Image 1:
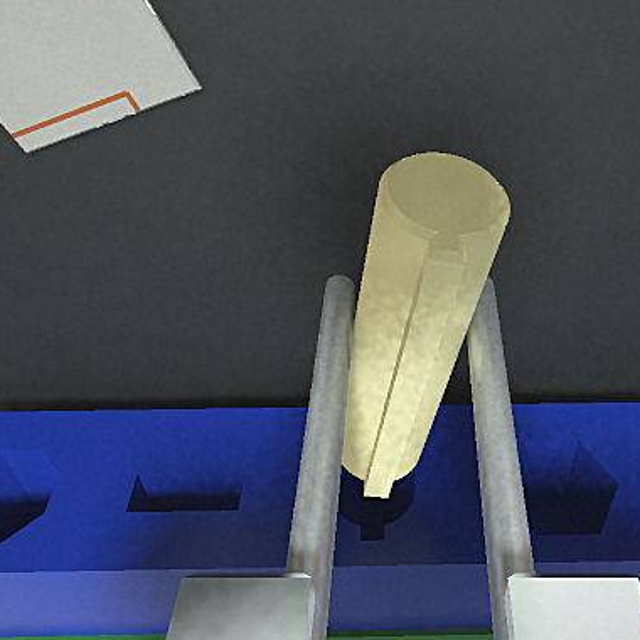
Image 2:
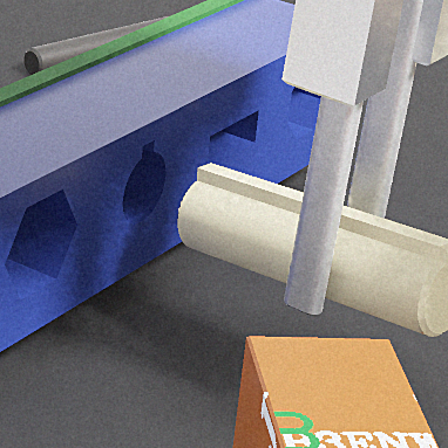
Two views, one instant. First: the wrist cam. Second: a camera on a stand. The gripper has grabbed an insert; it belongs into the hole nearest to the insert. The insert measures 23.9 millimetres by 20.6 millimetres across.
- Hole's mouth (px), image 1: (373,488)
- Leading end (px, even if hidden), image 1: (377,443)
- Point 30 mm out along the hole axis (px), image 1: (368,415)
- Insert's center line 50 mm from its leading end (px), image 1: (413,311)
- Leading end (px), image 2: (200,211)
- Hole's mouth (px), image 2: (144,188)
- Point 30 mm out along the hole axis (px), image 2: (236,222)
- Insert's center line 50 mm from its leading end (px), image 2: (348,262)
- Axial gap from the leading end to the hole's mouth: 19.5 mm
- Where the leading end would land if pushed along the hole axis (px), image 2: (141,189)
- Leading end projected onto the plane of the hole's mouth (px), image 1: (379,488)
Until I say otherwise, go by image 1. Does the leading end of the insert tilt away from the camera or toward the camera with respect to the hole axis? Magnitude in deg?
Away, 7 degrees
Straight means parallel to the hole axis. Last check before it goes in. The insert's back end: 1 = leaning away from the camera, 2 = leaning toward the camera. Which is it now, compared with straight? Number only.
2
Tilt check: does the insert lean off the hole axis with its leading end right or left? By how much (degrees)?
Left, 9 degrees
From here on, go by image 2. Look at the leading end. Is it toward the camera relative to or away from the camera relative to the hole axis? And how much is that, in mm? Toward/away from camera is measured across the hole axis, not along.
Toward, 1.5 mm
